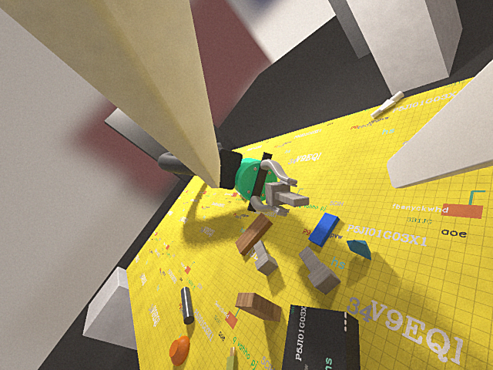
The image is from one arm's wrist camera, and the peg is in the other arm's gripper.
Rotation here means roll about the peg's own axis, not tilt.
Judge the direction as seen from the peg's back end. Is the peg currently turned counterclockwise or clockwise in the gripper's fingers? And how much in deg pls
Clockwise, 18°
